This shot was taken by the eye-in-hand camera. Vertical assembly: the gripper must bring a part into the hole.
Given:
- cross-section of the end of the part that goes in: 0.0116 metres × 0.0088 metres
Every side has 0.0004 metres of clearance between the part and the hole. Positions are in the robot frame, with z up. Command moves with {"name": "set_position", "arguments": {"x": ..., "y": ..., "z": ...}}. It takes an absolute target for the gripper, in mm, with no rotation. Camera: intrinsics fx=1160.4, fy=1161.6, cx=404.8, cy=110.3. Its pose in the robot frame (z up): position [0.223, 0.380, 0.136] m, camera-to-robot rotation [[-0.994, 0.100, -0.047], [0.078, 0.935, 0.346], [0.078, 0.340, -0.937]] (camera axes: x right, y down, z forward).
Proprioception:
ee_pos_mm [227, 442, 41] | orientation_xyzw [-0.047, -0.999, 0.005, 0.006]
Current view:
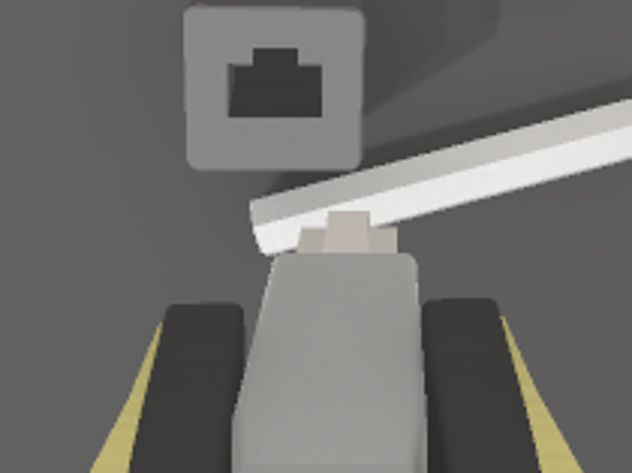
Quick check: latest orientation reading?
[-0.047, -0.999, 0.005, 0.006]
